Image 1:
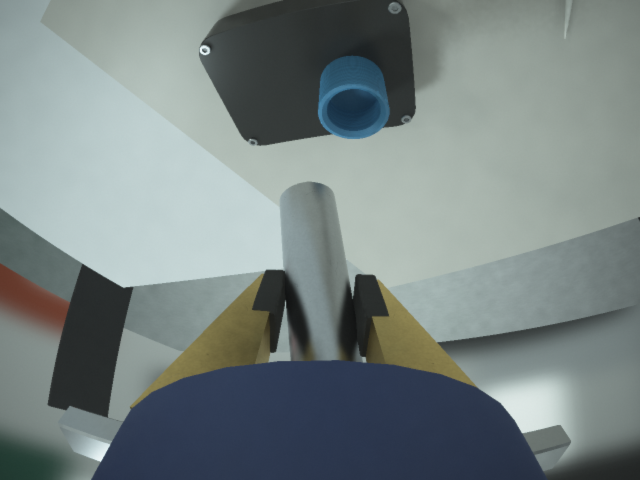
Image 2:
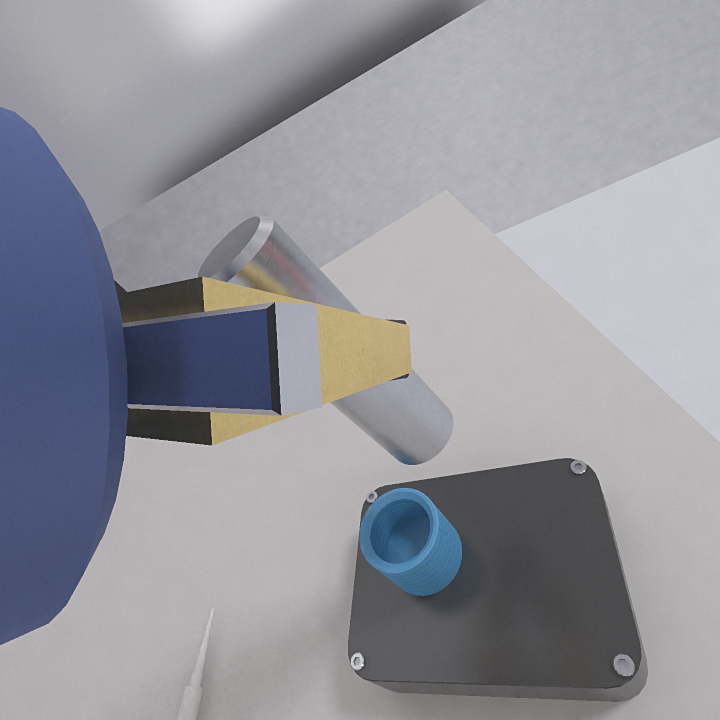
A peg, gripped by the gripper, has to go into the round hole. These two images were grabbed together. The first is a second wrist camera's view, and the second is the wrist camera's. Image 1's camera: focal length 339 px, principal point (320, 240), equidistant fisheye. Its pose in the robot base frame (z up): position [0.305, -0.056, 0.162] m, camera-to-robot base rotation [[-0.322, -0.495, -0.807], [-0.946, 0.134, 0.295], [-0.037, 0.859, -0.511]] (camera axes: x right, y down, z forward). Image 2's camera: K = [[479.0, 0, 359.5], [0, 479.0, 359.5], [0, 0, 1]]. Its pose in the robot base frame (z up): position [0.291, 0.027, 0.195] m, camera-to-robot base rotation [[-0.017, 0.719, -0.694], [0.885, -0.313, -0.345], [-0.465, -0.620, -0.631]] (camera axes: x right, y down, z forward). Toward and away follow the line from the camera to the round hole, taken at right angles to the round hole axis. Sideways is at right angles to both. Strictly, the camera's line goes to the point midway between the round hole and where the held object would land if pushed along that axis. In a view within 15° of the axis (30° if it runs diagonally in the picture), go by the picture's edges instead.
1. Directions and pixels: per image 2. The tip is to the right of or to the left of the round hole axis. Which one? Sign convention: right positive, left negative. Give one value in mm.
26.6
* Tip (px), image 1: (306, 196)
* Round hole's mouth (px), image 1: (353, 113)
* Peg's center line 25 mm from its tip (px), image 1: (313, 249)
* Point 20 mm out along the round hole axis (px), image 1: (355, 145)
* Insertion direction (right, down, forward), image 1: [0.04, -0.86, 0.51]
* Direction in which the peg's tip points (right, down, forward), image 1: [-0.11, -0.84, 0.53]
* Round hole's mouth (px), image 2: (397, 527)
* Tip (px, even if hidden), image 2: (424, 435)
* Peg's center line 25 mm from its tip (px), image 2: (377, 390)
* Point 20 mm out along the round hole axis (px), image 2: (371, 502)
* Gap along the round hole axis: 30.6 mm
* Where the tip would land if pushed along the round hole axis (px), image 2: (457, 480)
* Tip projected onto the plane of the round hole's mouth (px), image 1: (310, 145)
